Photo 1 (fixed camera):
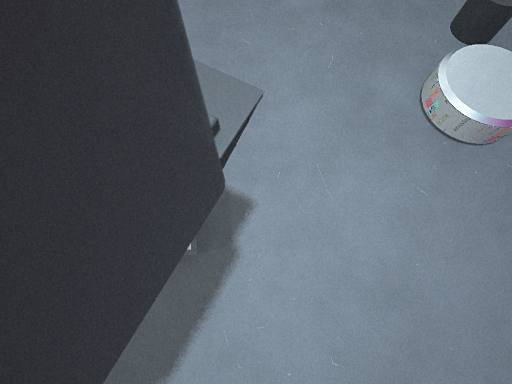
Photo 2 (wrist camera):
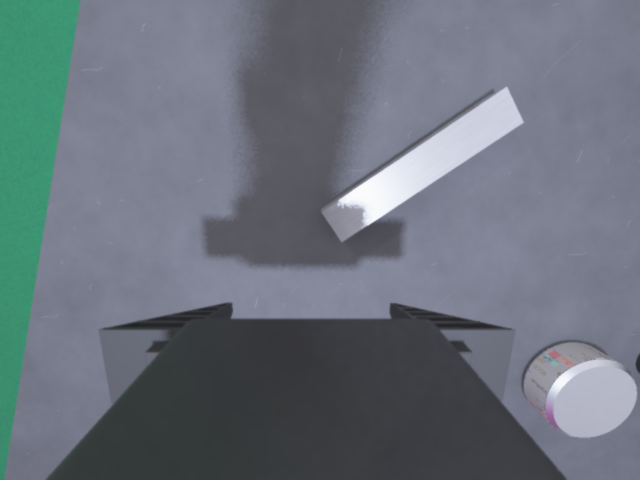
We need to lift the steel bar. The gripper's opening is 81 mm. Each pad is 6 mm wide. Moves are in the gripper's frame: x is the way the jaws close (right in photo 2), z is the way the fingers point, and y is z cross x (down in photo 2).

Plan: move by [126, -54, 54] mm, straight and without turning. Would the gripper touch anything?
No.

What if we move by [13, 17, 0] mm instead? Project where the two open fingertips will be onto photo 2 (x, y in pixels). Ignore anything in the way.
[259, 337] and [412, 337]

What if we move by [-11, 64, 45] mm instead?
[240, 360] and [351, 360]

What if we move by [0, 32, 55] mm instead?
[256, 313] and [366, 313]

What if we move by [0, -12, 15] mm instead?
[239, 275] and [383, 276]

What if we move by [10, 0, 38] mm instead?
[265, 280] and [389, 281]

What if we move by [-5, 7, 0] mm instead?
[223, 320] and [378, 320]

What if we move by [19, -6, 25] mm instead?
[276, 278] and [410, 279]
